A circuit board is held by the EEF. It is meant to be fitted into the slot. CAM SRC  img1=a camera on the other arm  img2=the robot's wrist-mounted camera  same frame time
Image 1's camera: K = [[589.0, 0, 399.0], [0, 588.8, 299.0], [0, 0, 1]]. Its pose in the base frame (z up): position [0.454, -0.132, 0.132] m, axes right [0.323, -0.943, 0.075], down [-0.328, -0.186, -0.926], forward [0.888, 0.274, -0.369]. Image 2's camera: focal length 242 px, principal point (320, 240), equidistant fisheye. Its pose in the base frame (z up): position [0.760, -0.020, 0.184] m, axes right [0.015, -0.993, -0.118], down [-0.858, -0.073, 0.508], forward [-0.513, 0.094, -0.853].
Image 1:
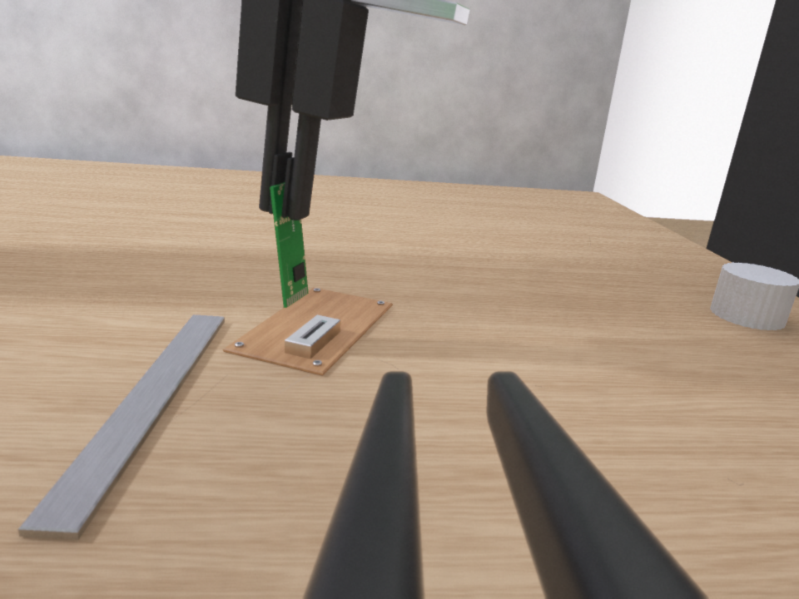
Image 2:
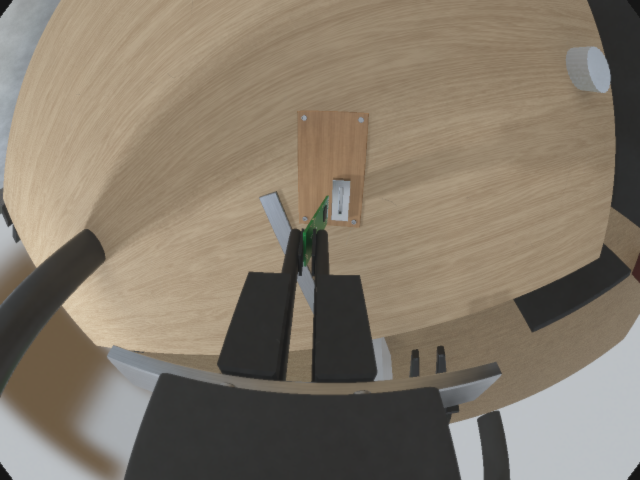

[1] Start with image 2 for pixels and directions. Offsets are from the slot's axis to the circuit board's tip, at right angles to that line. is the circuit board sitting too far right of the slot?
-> no
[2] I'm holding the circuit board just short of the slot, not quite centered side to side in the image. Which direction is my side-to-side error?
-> Leftward.
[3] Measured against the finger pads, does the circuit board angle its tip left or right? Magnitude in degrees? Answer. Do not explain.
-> 13 deg right
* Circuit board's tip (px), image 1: (296, 300)
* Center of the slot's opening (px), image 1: (314, 329)
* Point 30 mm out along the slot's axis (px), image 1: (315, 271)
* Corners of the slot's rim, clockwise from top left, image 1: (301, 337), (322, 320), (325, 321), (305, 338)
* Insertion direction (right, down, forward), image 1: [-0.08, 0.93, 0.37]
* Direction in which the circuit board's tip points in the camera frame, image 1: [0.04, 0.94, 0.33]
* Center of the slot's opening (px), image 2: (340, 201)
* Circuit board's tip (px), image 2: (327, 209)
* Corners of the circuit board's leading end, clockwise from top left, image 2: (326, 195), (328, 195), (327, 222), (325, 222)
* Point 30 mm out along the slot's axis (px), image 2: (338, 218)
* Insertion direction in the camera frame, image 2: [0.12, -0.51, 0.85]
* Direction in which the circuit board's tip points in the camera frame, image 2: [0.24, -0.49, 0.84]
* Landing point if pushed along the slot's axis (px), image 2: (328, 202)
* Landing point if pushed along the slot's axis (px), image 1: (296, 326)
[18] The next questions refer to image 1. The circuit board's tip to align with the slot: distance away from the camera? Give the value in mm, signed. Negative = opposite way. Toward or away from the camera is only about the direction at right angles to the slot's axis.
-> -3.0
